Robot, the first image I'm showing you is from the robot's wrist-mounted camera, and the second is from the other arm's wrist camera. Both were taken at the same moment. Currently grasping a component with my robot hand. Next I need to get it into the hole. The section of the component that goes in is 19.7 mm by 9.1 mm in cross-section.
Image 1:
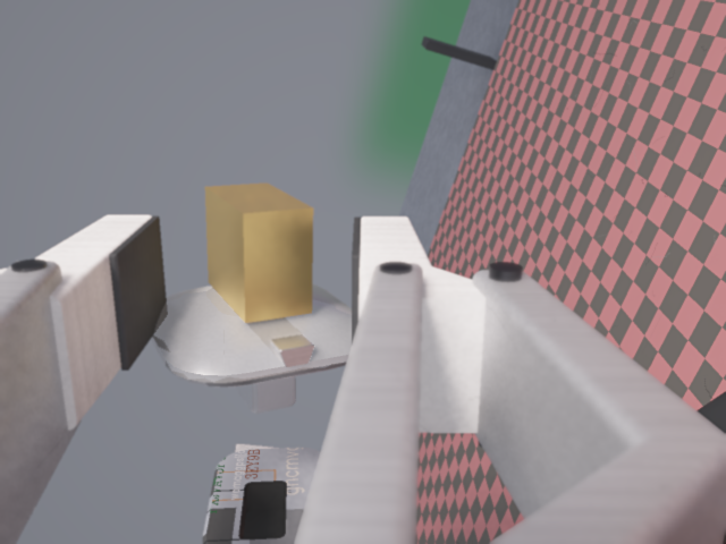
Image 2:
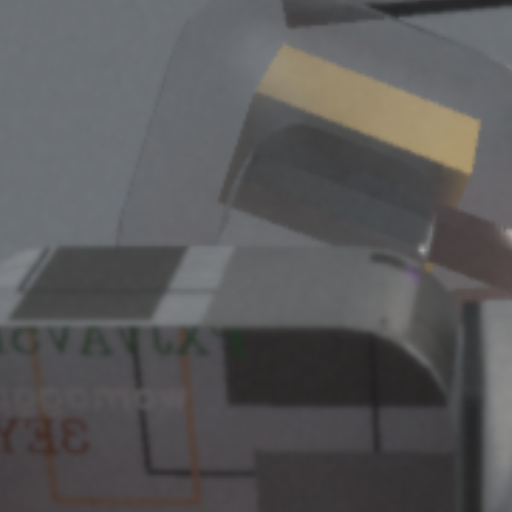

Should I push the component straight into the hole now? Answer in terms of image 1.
No. Roll the component 22° clockwise, as seen from its tail end. Then push it straight in.
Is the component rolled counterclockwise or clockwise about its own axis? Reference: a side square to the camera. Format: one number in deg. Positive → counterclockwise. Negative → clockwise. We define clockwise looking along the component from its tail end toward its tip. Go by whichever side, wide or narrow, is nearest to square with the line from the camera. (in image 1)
+19
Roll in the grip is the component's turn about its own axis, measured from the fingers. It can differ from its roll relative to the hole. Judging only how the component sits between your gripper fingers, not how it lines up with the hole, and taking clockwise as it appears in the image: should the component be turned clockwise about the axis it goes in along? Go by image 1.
Yes
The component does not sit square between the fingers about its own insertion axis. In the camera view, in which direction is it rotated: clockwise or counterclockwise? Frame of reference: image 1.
Counterclockwise
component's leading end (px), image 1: [258, 389]
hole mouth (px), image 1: [264, 508]
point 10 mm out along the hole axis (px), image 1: [262, 468]
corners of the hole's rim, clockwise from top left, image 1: [244, 482], [287, 480], [285, 538], [237, 540]
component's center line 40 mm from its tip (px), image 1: [256, 197]
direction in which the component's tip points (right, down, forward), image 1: [-0.03, 0.95, 0.31]
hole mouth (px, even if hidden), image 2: [277, 384]
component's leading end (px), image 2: [318, 254]
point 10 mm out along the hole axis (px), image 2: [294, 334]
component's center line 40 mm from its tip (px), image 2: [362, 134]
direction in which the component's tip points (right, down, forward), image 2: [-0.07, 0.43, -0.90]
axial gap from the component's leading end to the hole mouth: 28.6 mm
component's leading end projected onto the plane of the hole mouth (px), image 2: [274, 384]
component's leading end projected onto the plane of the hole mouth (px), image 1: [264, 507]
